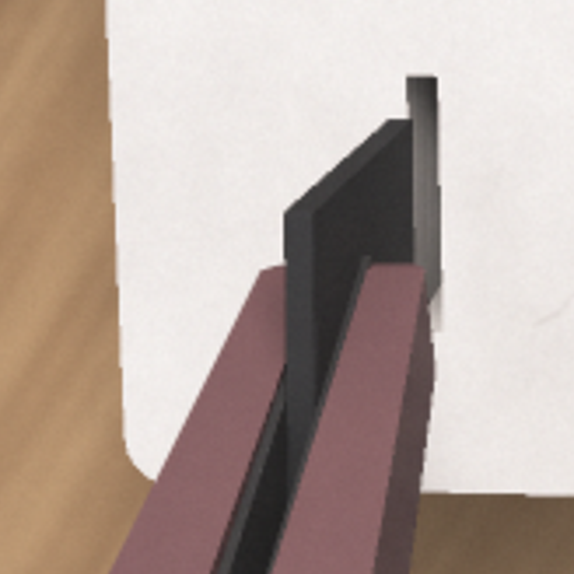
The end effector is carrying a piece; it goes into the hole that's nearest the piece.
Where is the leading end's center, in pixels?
[402, 255]
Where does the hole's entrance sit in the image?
[424, 205]
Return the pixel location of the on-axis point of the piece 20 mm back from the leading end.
[344, 330]
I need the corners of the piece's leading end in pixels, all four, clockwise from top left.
[389, 118], [413, 118], [415, 392], [391, 392]
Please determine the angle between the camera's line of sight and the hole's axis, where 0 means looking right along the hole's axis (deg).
23
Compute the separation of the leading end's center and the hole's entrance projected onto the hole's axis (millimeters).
12.9
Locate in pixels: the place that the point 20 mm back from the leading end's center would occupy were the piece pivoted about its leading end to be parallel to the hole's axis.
[335, 349]
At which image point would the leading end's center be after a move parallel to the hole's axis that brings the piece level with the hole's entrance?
[436, 207]
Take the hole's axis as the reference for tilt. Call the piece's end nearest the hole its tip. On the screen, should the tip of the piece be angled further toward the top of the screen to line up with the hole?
Yes
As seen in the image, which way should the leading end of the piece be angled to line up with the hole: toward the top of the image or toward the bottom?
top
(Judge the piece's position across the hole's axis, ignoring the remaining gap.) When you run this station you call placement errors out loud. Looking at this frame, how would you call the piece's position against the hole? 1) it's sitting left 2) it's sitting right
2
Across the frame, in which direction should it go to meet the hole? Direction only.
left
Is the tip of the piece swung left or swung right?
It's swung left.
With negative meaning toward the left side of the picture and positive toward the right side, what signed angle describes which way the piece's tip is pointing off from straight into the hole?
-2°
